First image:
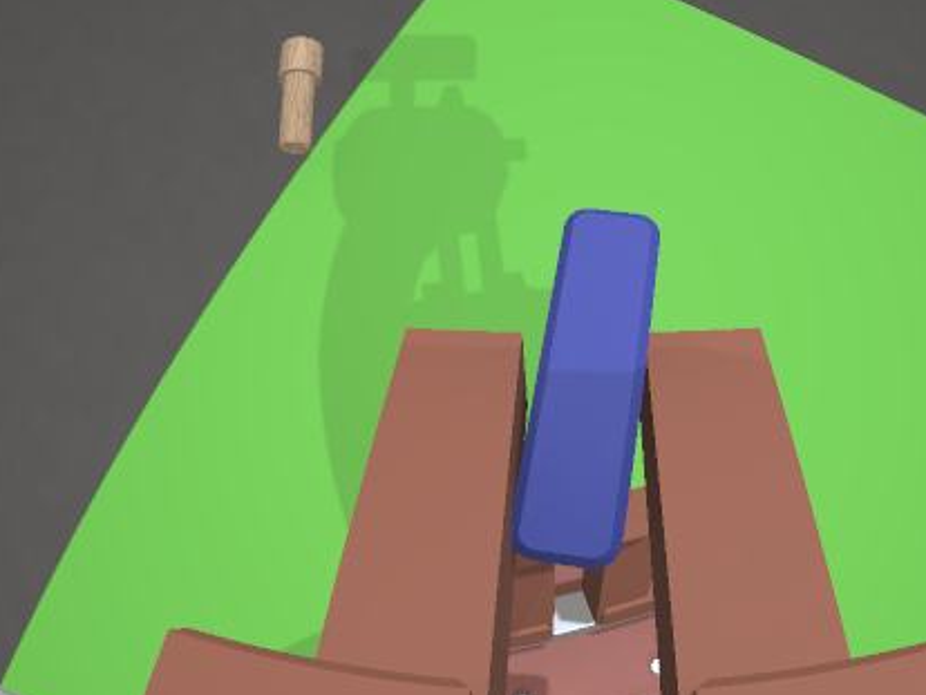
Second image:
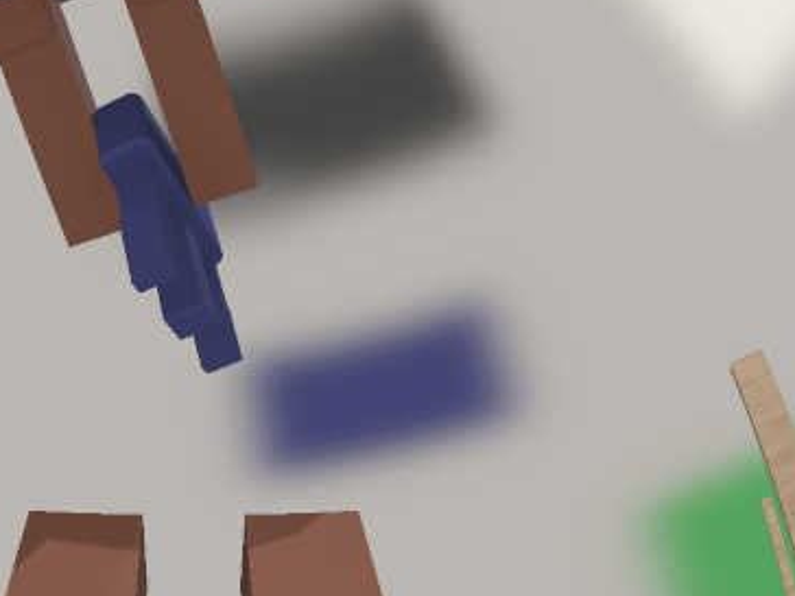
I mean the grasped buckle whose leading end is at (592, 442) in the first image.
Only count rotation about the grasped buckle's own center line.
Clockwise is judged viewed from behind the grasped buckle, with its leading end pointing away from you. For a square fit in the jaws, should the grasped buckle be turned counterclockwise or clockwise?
counterclockwise
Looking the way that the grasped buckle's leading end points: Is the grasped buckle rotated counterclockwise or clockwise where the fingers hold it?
clockwise
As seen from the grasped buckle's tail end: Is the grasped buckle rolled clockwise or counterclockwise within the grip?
clockwise
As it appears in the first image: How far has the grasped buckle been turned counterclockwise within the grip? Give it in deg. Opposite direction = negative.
-8
